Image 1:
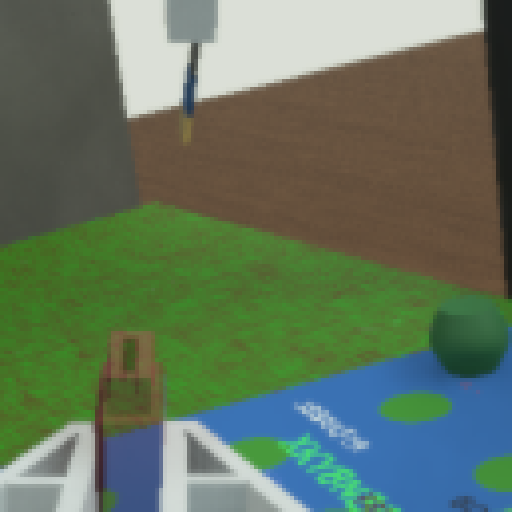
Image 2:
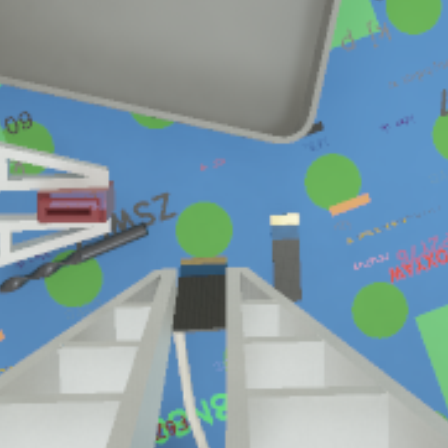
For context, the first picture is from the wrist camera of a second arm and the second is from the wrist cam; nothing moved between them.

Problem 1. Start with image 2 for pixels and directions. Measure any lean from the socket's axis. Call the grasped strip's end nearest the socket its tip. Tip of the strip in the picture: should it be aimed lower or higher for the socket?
lower

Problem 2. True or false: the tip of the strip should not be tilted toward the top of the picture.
True

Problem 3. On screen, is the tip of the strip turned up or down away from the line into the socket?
up

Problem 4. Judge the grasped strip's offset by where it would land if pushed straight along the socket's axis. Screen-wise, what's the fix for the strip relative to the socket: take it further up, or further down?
Take it further up on the screen.

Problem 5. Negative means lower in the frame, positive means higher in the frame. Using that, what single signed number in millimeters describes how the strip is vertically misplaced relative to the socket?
-7 mm

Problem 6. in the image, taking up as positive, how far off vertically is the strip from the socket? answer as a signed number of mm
-7 mm

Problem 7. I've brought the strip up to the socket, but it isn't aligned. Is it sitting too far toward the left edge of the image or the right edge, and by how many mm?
The right edge, 37 mm
